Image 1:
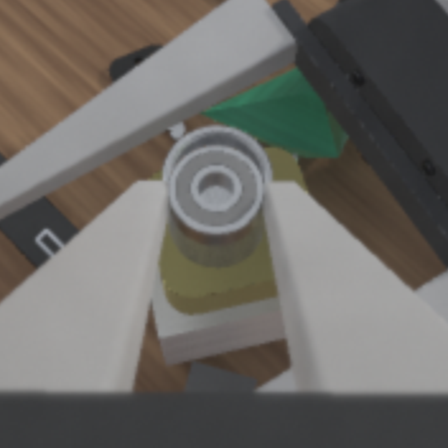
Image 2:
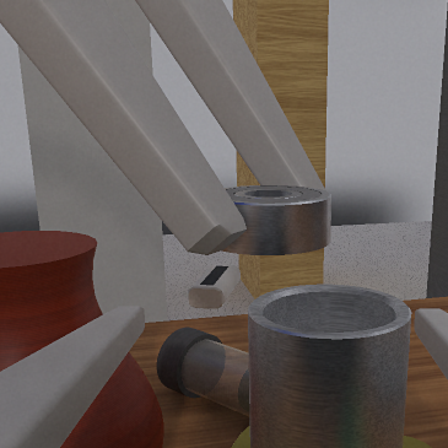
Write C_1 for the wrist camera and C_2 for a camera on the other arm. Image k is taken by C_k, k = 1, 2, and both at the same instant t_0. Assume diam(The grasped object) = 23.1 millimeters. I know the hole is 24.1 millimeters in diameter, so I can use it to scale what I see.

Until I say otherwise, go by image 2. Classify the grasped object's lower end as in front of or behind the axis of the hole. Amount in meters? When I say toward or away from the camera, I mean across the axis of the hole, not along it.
Behind, 0.0066 m
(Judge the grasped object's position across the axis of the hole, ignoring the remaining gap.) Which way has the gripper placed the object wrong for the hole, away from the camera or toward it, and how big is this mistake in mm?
Away from the camera, 6.6 mm.
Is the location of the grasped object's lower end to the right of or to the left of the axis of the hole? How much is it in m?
Left, 0.0113 m
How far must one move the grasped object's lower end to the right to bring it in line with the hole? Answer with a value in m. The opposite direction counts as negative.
+0.0113
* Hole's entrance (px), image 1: (217, 173)
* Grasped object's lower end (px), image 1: (216, 202)
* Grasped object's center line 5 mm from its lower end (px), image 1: (216, 194)
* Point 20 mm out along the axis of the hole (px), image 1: (217, 138)
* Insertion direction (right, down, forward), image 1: [-0.02, 0.44, 0.90]
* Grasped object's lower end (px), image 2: (268, 240)
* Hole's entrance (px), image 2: (329, 306)
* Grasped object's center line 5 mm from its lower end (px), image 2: (268, 213)
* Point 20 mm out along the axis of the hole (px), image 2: (331, 196)
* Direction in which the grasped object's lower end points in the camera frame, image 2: [0.00, 0.95, 0.30]
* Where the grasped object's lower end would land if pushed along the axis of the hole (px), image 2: (269, 295)
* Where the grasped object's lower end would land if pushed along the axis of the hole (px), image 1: (215, 218)
